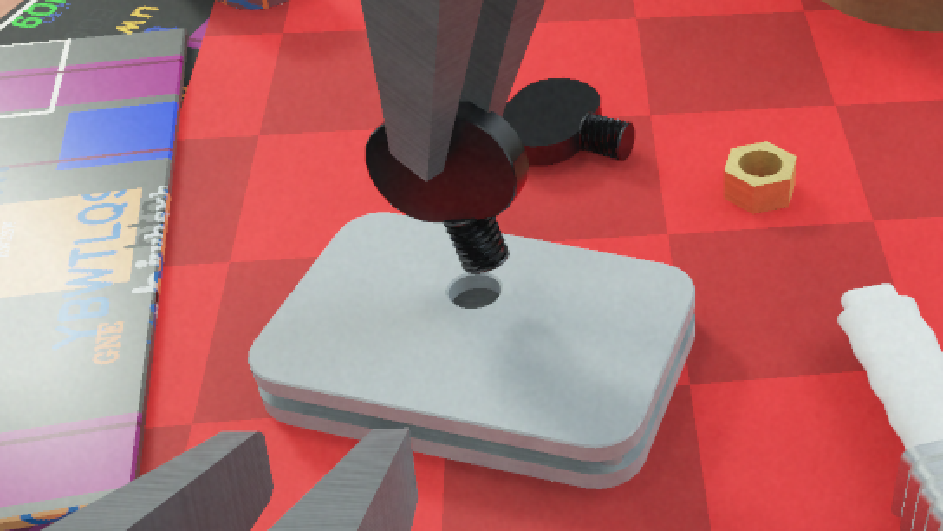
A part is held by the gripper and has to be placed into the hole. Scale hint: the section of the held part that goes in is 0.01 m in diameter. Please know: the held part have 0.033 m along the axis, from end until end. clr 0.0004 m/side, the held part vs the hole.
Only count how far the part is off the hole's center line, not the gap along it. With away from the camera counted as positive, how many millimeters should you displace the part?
4.0 mm
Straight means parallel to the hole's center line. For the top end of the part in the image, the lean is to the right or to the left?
left
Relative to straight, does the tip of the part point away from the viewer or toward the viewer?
toward
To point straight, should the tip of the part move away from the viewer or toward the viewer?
away
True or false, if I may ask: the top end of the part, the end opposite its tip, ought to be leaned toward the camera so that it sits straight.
True
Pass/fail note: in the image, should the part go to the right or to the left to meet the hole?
To the left
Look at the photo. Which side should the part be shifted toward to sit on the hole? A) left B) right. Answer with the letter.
A
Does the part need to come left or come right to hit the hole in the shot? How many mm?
Left, 3.3 mm
